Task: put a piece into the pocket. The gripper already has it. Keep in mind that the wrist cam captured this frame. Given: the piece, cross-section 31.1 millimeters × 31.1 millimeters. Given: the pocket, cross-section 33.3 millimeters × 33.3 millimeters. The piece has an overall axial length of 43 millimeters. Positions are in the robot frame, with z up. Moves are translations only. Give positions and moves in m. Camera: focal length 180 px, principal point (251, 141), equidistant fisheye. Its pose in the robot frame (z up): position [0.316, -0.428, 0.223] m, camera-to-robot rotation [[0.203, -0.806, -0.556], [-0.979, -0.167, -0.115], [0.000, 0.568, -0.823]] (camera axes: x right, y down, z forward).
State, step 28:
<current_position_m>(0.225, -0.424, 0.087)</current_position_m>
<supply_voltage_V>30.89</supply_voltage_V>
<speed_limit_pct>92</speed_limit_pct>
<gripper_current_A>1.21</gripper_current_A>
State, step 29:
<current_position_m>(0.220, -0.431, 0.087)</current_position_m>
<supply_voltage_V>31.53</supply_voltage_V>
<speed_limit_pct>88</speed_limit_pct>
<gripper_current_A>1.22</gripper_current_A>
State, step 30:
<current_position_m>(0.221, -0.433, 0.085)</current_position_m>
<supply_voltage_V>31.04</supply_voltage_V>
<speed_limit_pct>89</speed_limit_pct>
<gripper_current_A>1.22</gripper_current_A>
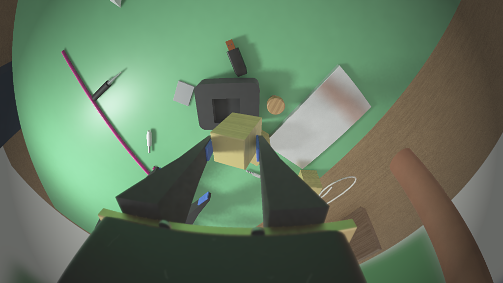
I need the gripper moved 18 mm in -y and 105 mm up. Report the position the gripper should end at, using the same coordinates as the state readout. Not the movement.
(0.221, -0.451, 0.190)
